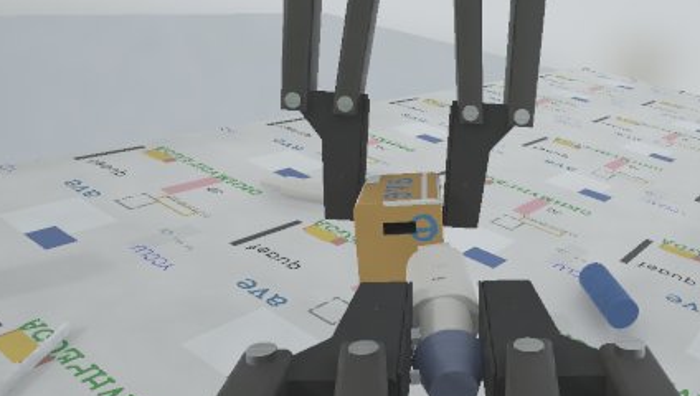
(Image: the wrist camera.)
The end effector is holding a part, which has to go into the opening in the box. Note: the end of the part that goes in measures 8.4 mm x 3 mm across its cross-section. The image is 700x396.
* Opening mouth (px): x=399, y=228
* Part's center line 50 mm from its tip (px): x=445, y=333
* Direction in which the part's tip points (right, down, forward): [-0.07, -0.22, 0.97]
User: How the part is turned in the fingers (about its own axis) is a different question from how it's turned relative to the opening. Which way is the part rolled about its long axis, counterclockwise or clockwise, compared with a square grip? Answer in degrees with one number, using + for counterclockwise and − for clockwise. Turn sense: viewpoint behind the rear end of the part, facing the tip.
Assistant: 6
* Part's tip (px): x=434, y=249
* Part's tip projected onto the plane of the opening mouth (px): x=434, y=244
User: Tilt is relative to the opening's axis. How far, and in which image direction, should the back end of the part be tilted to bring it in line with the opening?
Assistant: 2° to the left
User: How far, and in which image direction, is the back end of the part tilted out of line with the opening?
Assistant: 2° to the right
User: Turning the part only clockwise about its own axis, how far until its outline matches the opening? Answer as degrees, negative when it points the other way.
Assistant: 4
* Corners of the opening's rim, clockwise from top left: x=383, y=223, x=415, y=221, x=416, y=233, x=383, y=235
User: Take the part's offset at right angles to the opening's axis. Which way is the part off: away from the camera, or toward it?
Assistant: away
